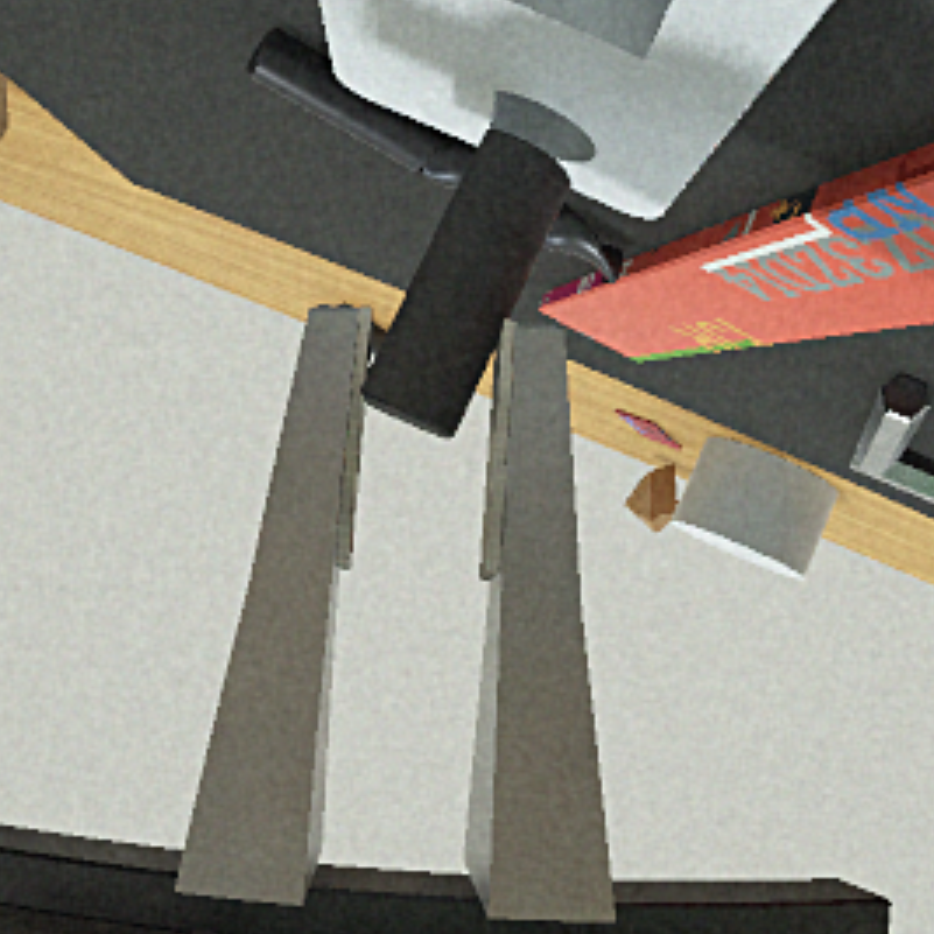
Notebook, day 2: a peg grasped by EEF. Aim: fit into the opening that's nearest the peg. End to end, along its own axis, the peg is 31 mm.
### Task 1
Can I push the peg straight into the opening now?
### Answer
Yes. It's lined up and straight, so guide it straight in.
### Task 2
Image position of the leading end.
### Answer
[516, 157]
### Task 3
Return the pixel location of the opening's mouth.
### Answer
[532, 127]
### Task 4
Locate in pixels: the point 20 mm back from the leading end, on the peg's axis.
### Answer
[438, 320]
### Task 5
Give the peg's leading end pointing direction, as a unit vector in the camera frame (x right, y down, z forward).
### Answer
[0.42, -0.91, 0.07]
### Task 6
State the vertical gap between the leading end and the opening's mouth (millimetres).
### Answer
4.1
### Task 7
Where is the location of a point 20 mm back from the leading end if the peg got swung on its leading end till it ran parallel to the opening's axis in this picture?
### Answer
[439, 320]
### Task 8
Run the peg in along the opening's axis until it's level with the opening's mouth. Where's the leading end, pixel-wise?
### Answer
[531, 125]
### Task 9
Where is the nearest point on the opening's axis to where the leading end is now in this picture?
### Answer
[516, 158]
